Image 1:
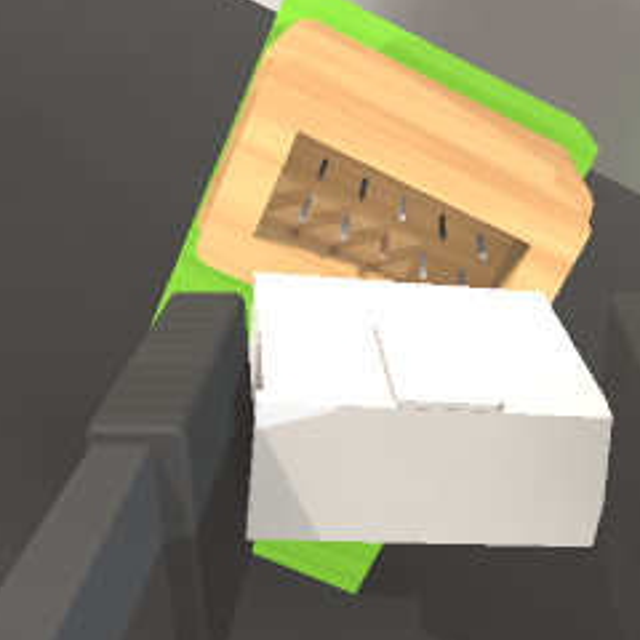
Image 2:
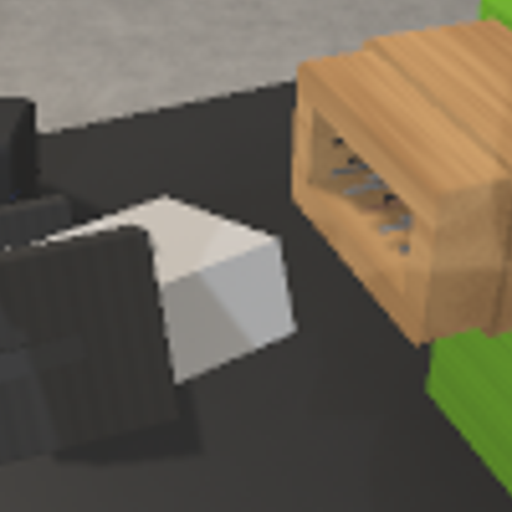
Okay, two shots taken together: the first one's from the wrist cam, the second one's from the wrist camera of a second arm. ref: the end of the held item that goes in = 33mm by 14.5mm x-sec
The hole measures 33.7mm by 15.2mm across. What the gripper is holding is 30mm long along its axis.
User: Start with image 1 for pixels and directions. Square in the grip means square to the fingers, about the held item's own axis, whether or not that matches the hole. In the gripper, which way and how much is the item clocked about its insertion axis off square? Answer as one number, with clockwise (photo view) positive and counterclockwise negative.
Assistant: 8.3°
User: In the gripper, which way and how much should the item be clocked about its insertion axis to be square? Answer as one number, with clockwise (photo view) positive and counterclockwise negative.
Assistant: -8.3°
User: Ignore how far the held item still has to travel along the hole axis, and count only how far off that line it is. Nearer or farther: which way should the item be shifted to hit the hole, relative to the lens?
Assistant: Nearer
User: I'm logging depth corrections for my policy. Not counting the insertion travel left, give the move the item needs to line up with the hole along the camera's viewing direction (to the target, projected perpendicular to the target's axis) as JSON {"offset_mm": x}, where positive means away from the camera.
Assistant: {"offset_mm": -5.1}
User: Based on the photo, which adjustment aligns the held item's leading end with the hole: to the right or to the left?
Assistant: Left
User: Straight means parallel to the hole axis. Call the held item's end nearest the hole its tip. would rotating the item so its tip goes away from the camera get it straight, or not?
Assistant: yes
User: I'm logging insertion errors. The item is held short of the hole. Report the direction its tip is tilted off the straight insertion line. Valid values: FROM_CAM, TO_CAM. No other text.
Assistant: TO_CAM
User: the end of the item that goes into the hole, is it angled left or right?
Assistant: left
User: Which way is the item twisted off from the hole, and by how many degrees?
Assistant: Counterclockwise, 18.3°
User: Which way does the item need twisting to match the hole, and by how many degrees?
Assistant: Clockwise, 18.3°
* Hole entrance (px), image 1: [392, 240]
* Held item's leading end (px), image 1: [393, 339]
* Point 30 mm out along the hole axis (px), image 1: [385, 316]
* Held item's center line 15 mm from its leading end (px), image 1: [412, 402]
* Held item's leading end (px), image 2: [227, 260]
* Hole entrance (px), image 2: [356, 197]
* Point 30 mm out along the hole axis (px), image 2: [179, 235]
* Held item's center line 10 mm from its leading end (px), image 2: [171, 282]
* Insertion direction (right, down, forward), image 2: [0.90, -0.18, 0.40]
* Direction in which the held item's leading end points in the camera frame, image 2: [0.80, -0.29, 0.52]
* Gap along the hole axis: 23.3 mm
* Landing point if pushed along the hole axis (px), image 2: [362, 229]
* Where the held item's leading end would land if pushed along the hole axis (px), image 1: [398, 278]
